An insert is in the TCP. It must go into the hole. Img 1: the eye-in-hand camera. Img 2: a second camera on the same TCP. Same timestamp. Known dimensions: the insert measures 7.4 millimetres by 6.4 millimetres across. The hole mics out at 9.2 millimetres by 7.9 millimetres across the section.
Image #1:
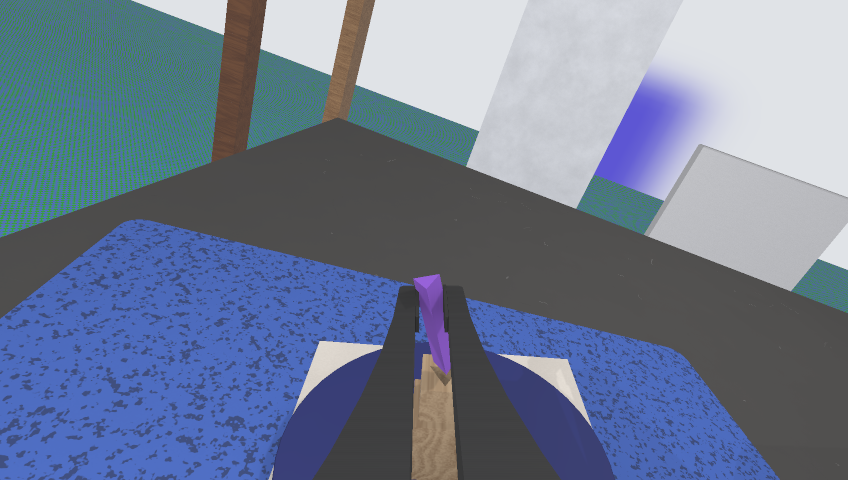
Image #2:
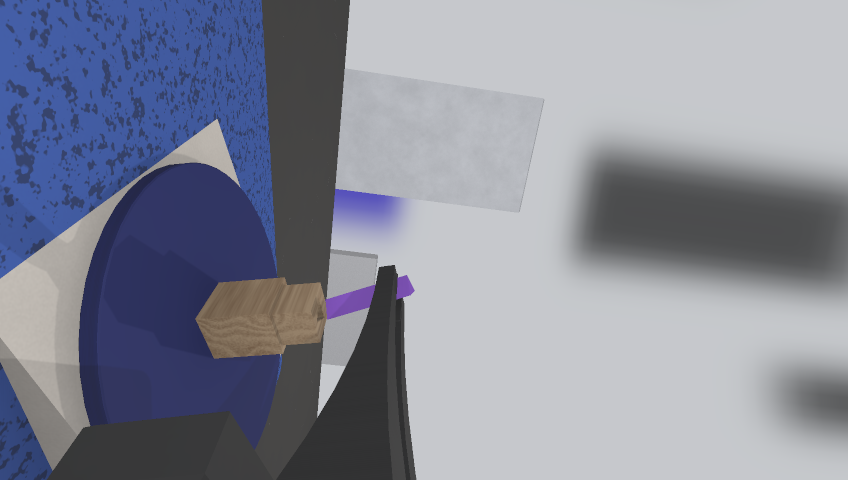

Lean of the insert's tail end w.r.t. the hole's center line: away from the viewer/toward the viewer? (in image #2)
toward
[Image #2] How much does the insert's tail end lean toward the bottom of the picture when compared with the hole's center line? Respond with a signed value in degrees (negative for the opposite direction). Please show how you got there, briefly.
Leading end at (329, 311)
30 mm back along its center line: (409, 287)
If it were straight, that would be at (415, 304)
The difference has a component of 17.6 px toward the top of the picture
At about 2.97 px/mm, that's 17.6 / 2.97 = 5.9 mm
Its tail end leans asin(5.9 / 30) = 11° that way, so its leading end points toward the bottom of the picture
Answer: -11
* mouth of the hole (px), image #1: (444, 372)
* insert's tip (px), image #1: (445, 364)
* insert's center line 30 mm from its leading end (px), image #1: (426, 281)
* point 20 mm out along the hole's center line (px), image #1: (450, 319)
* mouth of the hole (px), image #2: (320, 311)
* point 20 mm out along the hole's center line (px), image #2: (377, 307)
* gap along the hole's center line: 3.2 mm
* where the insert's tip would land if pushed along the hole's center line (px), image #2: (320, 311)
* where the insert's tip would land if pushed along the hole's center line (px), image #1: (444, 372)
